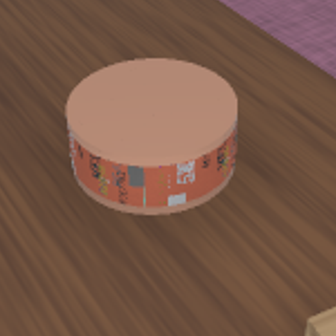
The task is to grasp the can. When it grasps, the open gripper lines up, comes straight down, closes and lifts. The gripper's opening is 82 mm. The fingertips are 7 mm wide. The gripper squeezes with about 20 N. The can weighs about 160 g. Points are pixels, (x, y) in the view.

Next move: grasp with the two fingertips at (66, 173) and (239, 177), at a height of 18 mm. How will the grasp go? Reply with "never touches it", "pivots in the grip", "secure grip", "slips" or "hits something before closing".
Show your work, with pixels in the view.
Way in: clear.
The fingers overlap it by 17 mm from their tips.
They meet a corner or a slope.
That's too steep for friction to hold.
Answer: slips
